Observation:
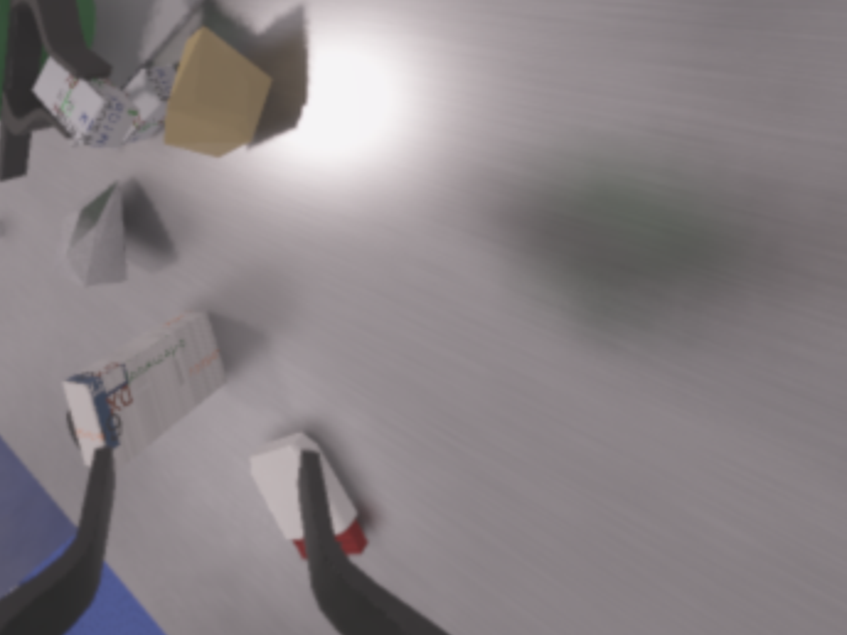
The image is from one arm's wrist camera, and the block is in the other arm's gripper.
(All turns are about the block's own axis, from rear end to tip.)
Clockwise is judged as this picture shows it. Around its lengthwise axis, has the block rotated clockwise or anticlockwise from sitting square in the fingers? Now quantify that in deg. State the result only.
Clockwise, 20 deg

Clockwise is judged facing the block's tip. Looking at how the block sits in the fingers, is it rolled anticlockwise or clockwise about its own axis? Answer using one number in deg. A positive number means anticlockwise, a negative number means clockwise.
-20

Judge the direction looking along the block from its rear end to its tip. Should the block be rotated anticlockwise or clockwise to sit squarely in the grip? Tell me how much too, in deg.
Clockwise, 20 deg

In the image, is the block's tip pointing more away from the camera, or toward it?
Toward

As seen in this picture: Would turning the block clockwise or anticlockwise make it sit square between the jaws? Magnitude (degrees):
Anticlockwise, 20 deg
